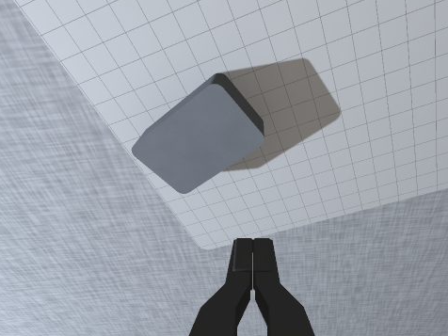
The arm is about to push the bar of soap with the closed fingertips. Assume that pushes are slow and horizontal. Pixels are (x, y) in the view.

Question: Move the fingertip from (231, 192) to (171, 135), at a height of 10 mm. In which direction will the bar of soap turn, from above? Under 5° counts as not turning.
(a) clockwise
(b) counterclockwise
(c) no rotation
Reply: a
